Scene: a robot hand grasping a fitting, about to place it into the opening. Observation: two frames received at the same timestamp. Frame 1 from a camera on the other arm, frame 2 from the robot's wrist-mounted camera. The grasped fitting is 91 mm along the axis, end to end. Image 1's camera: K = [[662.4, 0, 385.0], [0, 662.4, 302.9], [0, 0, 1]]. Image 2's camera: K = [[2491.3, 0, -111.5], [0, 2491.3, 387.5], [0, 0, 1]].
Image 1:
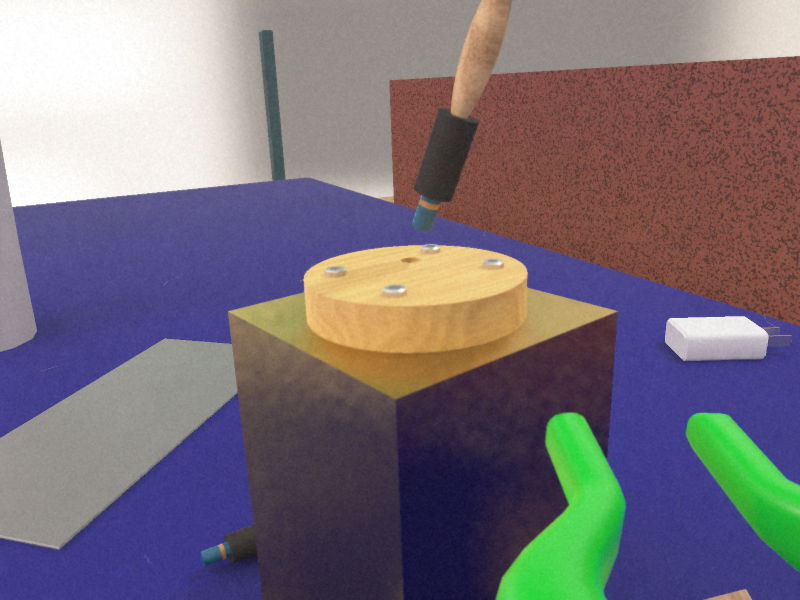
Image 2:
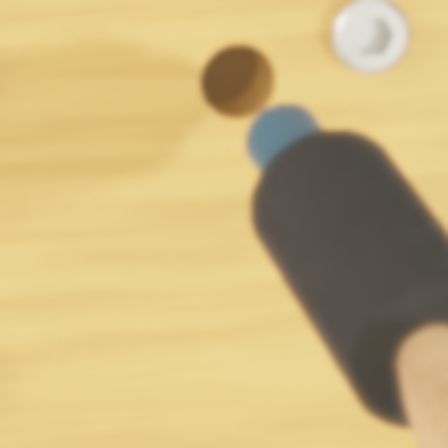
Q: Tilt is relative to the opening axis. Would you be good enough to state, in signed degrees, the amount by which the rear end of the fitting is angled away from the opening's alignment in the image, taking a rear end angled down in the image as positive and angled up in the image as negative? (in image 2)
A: +18.1°
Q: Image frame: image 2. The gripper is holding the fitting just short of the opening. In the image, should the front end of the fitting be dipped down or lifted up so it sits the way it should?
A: down
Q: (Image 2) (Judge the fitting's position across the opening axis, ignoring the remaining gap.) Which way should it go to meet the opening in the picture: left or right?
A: Left
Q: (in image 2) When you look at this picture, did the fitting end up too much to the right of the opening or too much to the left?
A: right
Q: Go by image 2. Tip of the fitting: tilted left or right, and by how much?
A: Left by 9.9°
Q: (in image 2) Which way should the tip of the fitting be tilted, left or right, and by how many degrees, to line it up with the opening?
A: Right, 9.9 degrees
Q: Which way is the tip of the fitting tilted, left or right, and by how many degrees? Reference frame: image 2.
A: Left, 9.9 degrees
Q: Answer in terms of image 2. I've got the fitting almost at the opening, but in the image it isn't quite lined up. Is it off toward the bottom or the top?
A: bottom
